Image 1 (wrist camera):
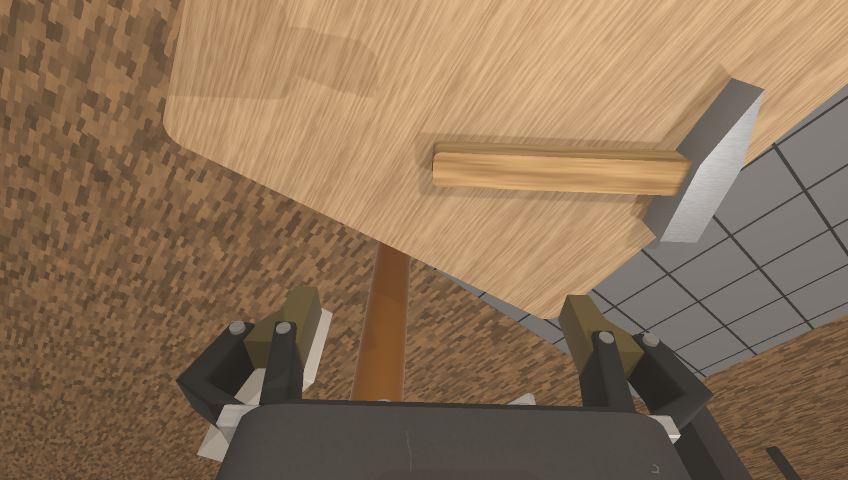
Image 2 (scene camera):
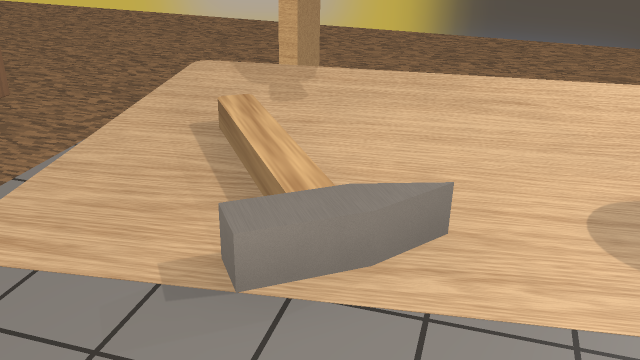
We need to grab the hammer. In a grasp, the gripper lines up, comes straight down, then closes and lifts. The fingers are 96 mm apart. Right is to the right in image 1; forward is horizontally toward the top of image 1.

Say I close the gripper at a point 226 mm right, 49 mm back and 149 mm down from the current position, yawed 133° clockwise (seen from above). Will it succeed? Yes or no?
No
